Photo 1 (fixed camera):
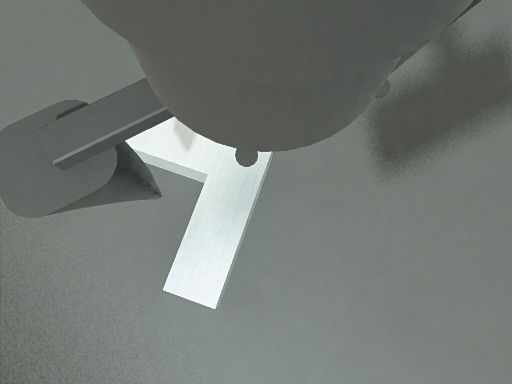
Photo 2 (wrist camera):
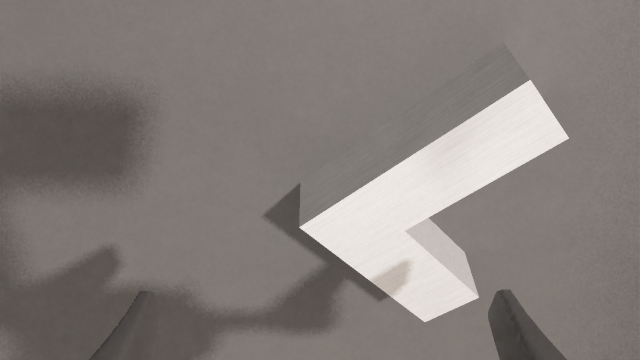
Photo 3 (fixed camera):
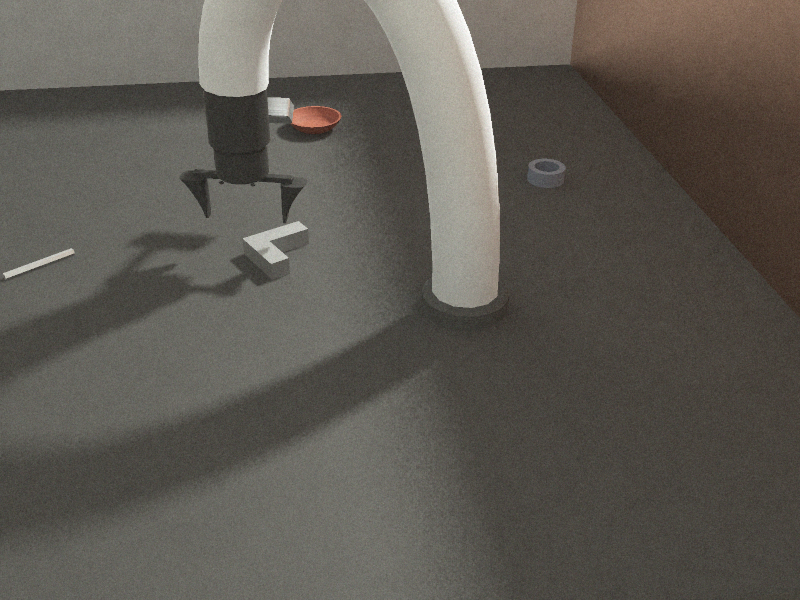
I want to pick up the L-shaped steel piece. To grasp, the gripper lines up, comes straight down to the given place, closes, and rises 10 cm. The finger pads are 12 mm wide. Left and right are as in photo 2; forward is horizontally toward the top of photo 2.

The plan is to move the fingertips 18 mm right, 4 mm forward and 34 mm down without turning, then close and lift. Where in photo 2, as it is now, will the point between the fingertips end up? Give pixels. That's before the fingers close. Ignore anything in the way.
[384, 197]

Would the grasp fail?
No
